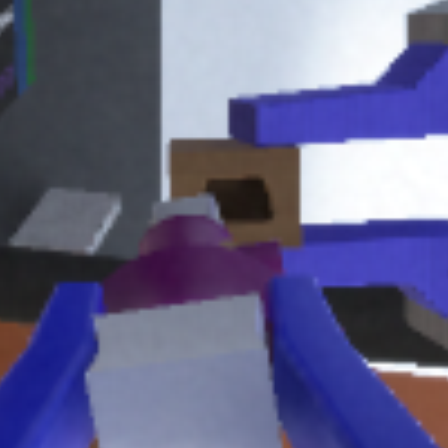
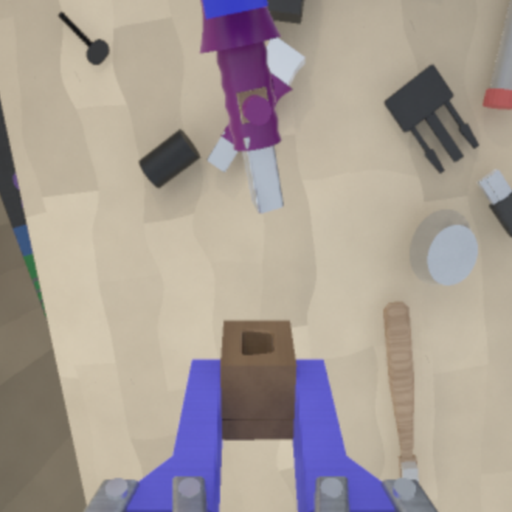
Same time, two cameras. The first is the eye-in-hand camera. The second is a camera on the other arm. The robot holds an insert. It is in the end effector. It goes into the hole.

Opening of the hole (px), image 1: [235, 200]
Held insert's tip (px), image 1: [185, 217]
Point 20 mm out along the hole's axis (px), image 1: [239, 217]
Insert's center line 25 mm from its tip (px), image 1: [186, 274]
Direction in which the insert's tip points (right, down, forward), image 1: [0.00, -0.36, 0.93]
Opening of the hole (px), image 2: [257, 341]
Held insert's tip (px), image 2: [268, 205]
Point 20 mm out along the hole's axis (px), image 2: [258, 272]
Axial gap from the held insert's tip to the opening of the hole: 34.7 mm
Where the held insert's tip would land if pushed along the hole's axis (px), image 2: [266, 325]
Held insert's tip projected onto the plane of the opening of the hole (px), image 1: [185, 188]
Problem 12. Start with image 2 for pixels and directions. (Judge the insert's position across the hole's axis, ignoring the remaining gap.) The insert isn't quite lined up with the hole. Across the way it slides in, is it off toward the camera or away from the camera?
away
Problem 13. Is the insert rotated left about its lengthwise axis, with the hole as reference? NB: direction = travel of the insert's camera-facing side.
No
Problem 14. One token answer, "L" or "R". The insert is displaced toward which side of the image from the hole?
R
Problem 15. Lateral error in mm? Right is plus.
2.4 mm
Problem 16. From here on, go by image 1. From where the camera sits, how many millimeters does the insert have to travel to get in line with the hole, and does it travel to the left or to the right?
9.5 mm, to the right
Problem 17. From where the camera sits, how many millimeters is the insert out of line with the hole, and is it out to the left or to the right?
9.5 mm, to the left
